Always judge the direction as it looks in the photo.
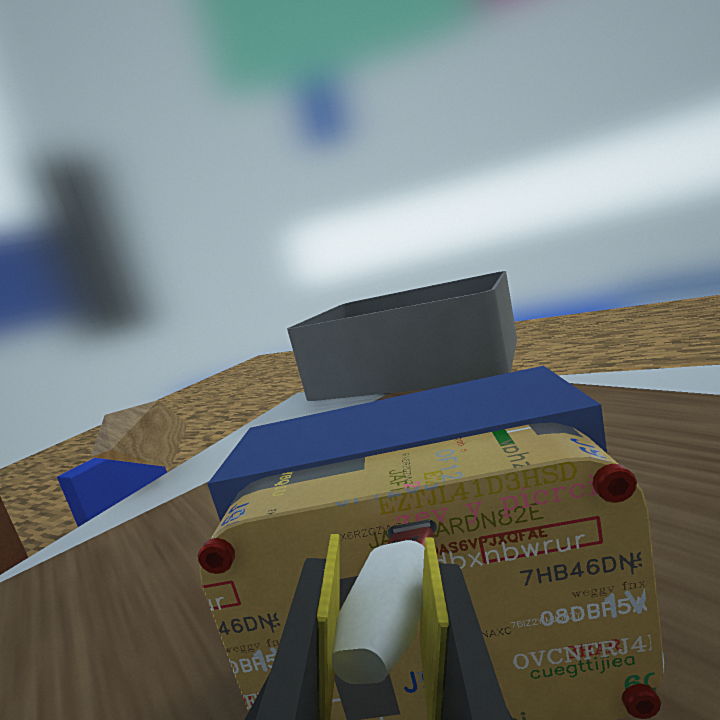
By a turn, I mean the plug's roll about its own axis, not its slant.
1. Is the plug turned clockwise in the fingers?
No
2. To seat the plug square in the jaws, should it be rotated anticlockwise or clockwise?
Clockwise
